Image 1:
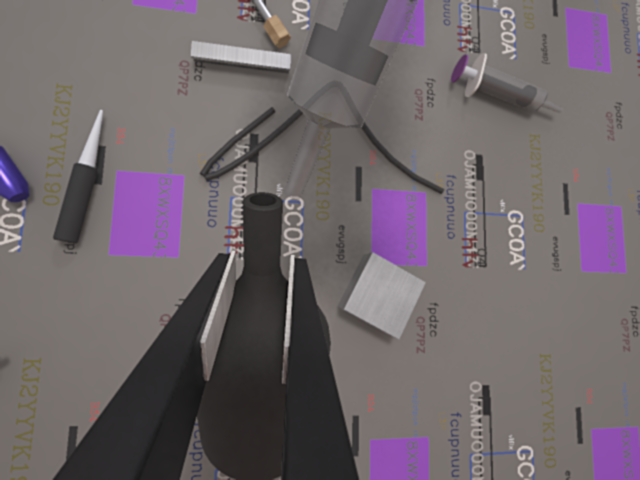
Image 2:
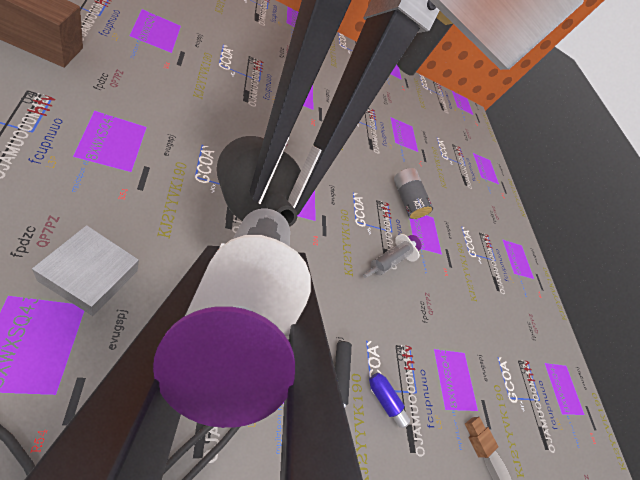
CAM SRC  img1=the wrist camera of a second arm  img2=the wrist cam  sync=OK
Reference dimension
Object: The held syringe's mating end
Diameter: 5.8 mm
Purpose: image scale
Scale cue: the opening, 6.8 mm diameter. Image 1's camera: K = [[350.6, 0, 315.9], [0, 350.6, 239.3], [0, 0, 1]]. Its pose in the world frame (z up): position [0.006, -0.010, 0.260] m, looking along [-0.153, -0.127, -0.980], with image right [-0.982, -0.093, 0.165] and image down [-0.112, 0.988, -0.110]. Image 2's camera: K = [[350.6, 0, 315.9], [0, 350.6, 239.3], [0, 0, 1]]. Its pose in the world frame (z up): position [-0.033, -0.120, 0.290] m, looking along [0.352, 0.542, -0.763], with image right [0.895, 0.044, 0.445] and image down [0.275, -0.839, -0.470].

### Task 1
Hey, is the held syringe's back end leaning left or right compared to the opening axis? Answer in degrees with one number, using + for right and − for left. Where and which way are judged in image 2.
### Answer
-15
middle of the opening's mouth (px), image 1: (263, 199)
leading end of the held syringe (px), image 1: (292, 194)
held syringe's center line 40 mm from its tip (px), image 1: (358, 25)
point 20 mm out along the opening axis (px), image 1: (264, 117)
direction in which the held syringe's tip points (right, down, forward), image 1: [-0.37, 0.81, 0.46]
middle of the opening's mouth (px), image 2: (286, 217)
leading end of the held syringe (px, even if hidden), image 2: (269, 217)
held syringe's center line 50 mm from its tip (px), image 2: (257, 260)
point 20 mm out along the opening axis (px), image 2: (299, 234)
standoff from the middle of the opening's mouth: 1 mm
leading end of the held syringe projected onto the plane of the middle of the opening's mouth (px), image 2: (269, 217)
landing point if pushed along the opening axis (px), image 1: (292, 197)
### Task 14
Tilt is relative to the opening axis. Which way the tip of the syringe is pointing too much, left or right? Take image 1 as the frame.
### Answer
It points too much to the left.
